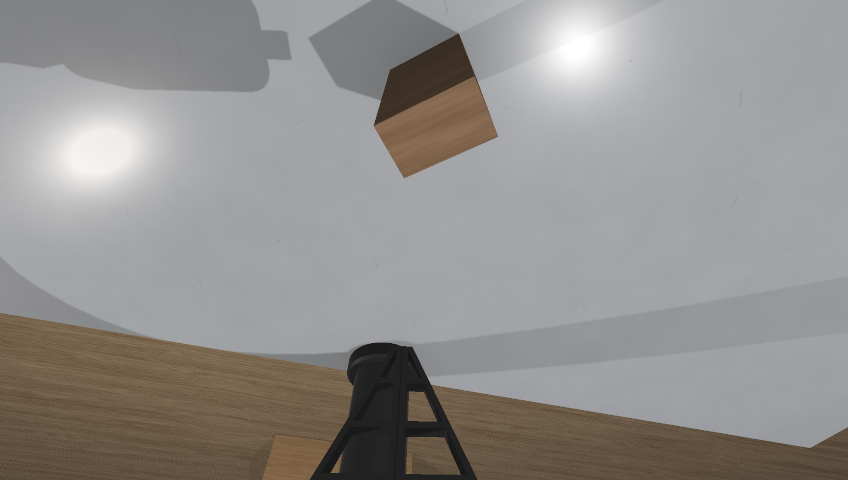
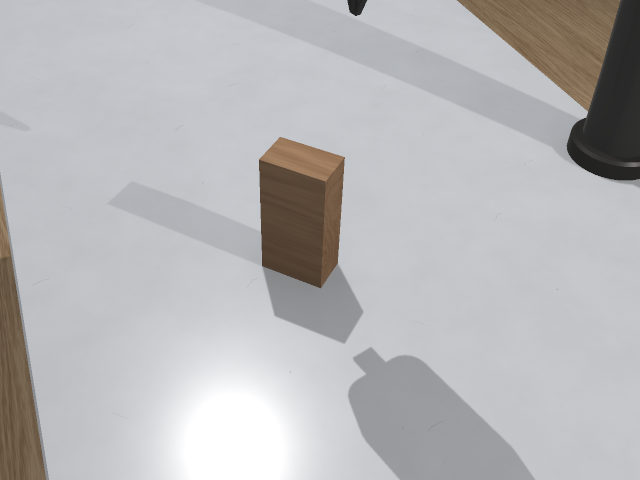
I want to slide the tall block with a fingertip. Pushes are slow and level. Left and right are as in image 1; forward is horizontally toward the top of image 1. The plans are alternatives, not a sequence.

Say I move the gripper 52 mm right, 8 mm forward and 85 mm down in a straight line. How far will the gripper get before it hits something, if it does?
All the way

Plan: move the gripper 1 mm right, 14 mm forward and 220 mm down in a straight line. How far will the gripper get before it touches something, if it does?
About 114 mm

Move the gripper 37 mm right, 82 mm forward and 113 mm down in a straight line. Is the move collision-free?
Yes.
